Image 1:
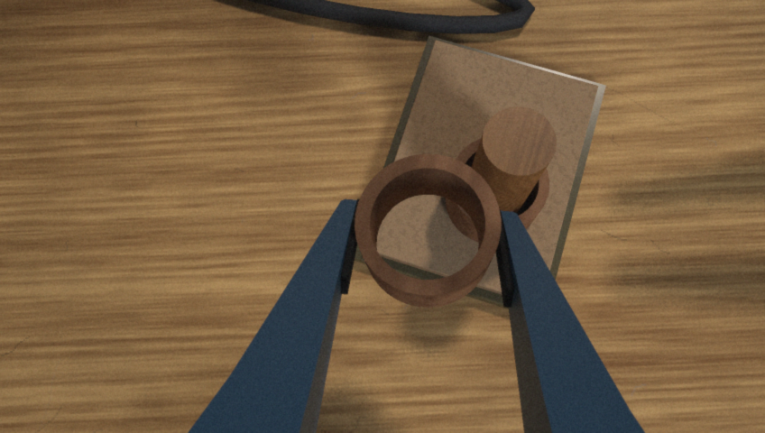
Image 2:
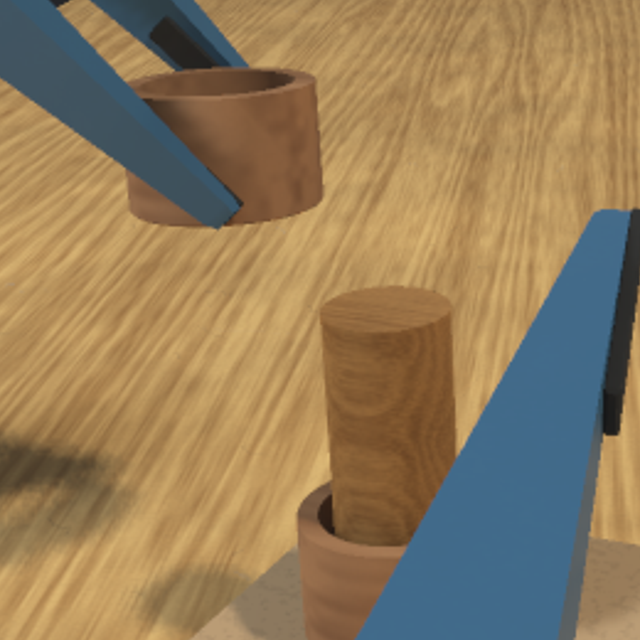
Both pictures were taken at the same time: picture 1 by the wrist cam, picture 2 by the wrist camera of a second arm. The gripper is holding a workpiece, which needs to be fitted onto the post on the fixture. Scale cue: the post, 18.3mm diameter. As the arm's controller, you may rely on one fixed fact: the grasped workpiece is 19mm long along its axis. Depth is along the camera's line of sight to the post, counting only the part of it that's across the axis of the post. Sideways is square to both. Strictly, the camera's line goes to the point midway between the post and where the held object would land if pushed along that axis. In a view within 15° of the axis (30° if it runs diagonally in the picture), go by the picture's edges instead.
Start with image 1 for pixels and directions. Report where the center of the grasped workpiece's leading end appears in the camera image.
[427, 243]
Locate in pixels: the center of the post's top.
[519, 140]
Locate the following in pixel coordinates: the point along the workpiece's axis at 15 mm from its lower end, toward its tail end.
[427, 227]
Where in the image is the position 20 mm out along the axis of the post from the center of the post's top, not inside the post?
[536, 105]
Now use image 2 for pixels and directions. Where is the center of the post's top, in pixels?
[385, 308]
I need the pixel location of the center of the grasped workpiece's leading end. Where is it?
[228, 203]
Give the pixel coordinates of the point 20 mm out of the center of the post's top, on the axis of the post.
[378, 171]
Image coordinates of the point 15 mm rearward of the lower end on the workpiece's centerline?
[219, 107]
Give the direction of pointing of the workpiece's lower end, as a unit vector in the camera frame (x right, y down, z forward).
[0.01, 0.96, 0.27]
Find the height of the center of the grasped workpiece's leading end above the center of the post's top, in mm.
8.0 mm
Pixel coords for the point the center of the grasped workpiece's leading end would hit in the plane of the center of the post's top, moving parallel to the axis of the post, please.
[232, 252]
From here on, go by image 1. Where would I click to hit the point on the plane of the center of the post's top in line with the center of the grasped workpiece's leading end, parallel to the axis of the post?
[425, 251]
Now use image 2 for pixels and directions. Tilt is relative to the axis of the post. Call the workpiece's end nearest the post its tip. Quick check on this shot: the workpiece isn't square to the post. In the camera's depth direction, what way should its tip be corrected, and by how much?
Away from the camera, 3.0°
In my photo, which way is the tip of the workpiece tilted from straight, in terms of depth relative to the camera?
Toward the camera
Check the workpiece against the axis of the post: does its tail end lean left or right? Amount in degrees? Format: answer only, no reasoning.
left, 0.2°
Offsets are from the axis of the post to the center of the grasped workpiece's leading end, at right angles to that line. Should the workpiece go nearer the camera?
Yes
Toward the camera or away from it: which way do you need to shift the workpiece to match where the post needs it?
Toward
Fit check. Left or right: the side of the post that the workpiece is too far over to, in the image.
Left
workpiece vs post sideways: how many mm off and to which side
21.6 mm, left
